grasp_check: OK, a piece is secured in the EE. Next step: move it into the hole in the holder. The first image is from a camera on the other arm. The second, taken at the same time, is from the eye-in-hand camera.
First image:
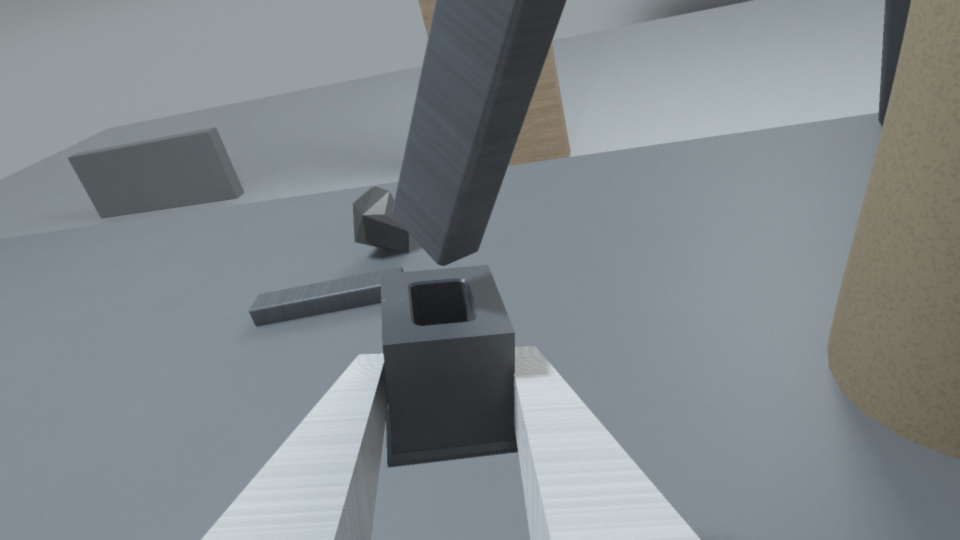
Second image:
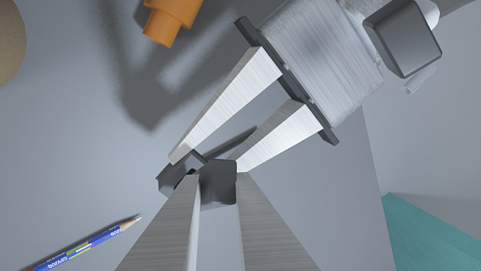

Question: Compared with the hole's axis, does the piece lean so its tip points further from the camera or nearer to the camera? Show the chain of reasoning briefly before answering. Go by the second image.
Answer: Tip at (184, 198)
50 mm back along its center line: (201, 191)
If it were straight, that would be at (193, 231)
The difference has a component of 31.1 px nearer to the camera
At about 1.61 px/mm, that's 31.1 / 1.61 = 19.3 mm
Its tail end leans asin(19.3 / 50) = 23° that way, so its tip points further from the camera
Answer: Further

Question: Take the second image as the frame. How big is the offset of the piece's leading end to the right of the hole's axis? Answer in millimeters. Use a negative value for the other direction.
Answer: -6.3

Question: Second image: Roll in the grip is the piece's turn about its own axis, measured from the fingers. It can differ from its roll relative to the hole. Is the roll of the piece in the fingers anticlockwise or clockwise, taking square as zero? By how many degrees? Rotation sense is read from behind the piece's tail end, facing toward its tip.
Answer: Clockwise, 4 degrees

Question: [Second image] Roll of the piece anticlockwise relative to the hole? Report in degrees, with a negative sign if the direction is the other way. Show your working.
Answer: Across its tip, its midline runs from (184, 212) to (185, 185)
Matched to the hole, that would run from (176, 209) to (192, 188)
So it's rolled about 35° anticlockwise
Answer: 35

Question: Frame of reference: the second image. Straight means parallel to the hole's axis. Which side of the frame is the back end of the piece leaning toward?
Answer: Right

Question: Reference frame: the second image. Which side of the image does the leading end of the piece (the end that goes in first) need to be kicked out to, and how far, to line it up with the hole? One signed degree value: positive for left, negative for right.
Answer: -12°

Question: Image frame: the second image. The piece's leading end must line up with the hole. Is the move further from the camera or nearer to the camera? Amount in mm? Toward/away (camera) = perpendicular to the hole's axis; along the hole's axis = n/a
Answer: Nearer, 4.3 mm

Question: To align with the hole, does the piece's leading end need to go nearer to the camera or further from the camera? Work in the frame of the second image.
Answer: Nearer

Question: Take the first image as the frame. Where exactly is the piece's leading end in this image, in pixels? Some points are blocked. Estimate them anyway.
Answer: (434, 233)

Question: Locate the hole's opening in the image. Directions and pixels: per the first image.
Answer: (441, 300)

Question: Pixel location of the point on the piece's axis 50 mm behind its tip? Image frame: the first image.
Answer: (487, 42)

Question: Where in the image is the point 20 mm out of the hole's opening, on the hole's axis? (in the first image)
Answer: (437, 221)

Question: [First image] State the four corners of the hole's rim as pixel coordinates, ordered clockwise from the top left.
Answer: (409, 283), (465, 278), (477, 319), (414, 325)

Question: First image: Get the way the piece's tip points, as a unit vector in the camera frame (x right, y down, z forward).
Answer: [-0.25, 0.68, 0.70]

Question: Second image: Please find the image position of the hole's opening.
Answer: (189, 183)

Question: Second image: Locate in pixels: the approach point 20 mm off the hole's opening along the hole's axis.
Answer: (192, 193)

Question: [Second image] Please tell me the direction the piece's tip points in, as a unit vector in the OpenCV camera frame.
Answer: [-0.34, 0.26, 0.90]

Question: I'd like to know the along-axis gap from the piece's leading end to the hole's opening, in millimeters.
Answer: 14.2 mm

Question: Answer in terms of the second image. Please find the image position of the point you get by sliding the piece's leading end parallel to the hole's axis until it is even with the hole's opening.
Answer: (183, 191)

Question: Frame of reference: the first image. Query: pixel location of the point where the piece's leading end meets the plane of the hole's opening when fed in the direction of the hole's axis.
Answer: (437, 286)
